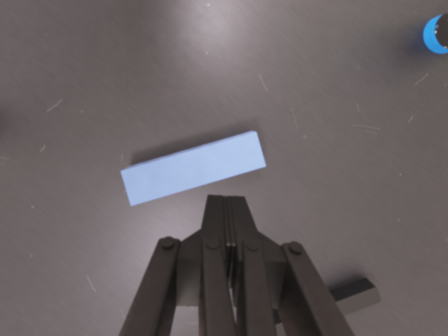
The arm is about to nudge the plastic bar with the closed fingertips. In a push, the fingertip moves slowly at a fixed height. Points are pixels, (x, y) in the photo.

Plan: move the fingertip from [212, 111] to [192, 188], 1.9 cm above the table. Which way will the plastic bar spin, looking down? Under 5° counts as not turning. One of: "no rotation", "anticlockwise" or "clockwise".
clockwise
